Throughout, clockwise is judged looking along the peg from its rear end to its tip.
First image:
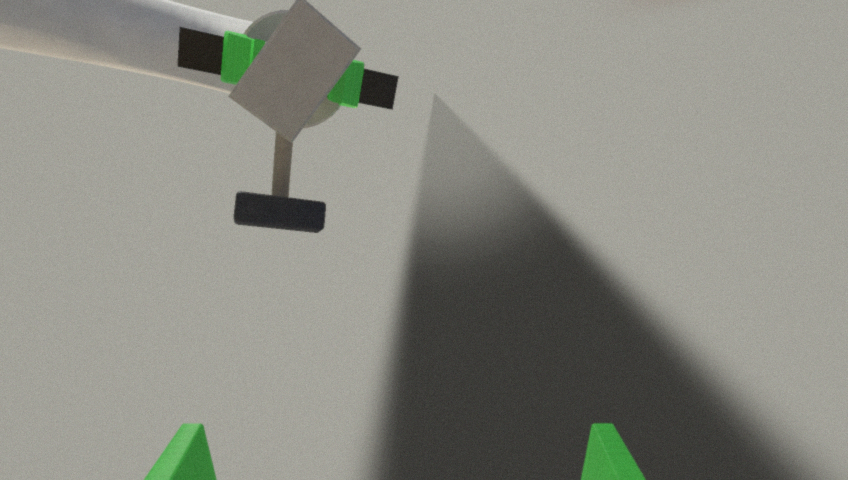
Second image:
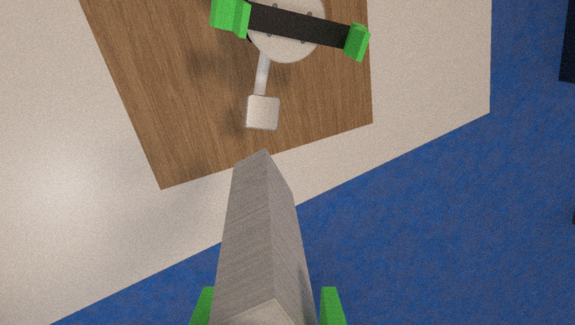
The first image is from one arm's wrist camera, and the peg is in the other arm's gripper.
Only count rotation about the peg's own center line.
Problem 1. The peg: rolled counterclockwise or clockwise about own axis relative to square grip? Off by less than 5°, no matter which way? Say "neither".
counterclockwise
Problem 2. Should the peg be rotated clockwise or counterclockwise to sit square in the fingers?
clockwise
